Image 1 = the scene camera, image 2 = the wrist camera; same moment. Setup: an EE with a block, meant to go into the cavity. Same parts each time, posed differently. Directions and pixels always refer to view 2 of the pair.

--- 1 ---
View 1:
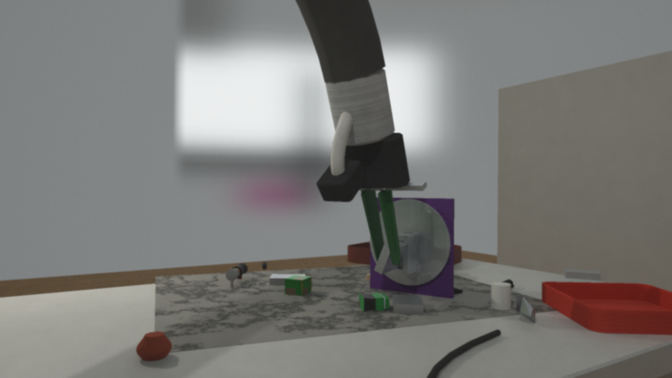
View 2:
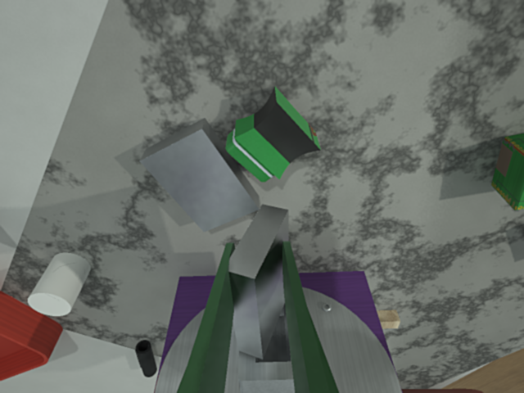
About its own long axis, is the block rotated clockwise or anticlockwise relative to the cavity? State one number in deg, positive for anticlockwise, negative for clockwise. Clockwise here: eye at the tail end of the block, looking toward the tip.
-22
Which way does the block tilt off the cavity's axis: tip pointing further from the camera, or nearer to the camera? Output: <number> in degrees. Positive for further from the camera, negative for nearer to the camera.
0
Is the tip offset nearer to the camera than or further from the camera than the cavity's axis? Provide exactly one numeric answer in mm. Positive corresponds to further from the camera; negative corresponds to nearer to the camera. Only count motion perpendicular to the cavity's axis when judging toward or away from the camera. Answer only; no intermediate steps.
-0.5
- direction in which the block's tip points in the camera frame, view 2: [0.05, 0.78, 0.62]
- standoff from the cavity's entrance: 1.3 mm

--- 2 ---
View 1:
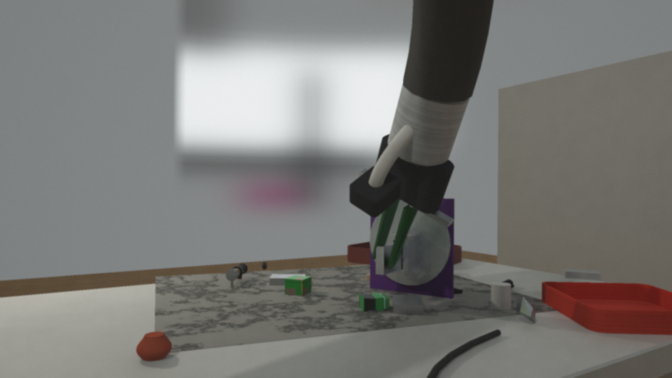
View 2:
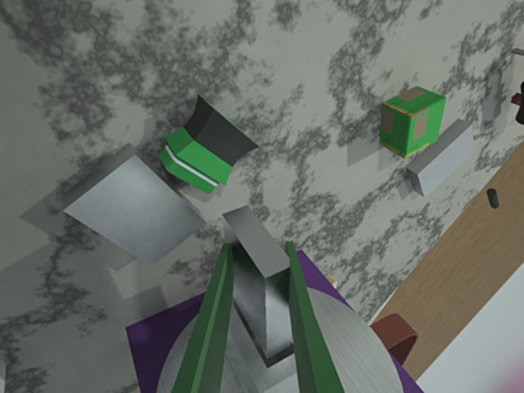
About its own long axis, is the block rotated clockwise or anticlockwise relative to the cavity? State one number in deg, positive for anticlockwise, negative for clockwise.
0
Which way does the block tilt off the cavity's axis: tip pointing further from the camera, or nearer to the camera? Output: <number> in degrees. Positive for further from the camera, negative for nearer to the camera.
0
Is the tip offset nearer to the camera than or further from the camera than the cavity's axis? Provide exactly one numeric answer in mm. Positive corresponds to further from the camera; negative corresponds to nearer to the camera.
0.8
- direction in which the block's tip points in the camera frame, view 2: [0.02, 0.78, 0.62]
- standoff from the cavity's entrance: 1.5 mm
